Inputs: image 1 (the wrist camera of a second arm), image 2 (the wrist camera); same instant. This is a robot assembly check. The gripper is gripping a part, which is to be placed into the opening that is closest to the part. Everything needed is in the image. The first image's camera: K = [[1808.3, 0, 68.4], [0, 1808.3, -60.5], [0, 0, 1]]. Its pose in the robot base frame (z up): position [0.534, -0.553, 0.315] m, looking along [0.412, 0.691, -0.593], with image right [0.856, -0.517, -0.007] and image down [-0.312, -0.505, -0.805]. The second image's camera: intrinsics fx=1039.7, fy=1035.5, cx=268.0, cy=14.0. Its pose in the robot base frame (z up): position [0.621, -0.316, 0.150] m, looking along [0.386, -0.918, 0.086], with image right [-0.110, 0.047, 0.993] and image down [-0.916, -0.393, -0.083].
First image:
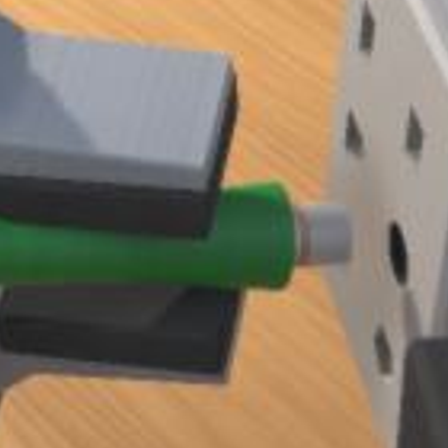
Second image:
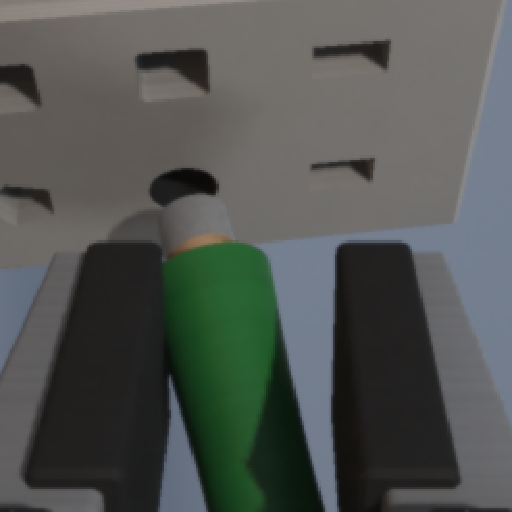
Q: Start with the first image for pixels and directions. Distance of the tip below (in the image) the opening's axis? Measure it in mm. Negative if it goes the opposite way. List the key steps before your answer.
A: Tip at [341, 234], opening at [398, 253]
Gap along the axis ≈ 6.3 mm
Pushed straight in, it lands at [389, 228]
Its miss has a component of 25.7 px up in the image
Scale that way ≈ 8.08 px/mm
Offset = 25.7 / 8.08 = 3.2 mm
Answer: -3.2

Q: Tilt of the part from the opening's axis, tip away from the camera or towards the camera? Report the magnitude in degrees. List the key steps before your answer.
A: If it were straight, the part would be seen about 76° from end-on
It's seen about 70° from end-on
Its tail end leans 76 - 70 = 6° towards the camera, so its tip points away from the camera
Answer: Away, 6°

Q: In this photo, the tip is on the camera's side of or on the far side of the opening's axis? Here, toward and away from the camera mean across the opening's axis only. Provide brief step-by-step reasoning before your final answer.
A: The first image: tip at [341, 234], opening at [398, 253]
The second image: tip at [190, 214], opening at [183, 189]
Let g be the gap along the axis, d the offset away from the first image's camera, and s the offset downward in the first image
s ≈ -3.2 mm
In the first image it looks 6.6 mm out along the axis: 0.96 g + 0.27 d = 6.6
In the second image it looks 0.6 mm across the axis (right is positive): -0.74 d - 0.67 s = 0.6
Solving: g = 6.3 mm, d = 2.1 mm
Answer: Far side
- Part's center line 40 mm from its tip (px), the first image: [30, 241]
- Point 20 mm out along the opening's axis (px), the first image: [241, 271]
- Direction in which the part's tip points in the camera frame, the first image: [0.98, 0.01, 0.21]
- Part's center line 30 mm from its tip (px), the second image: [258, 480]
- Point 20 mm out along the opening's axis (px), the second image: [195, 344]
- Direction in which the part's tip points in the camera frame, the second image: [-0.26, -0.69, 0.68]
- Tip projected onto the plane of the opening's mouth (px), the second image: [187, 169]
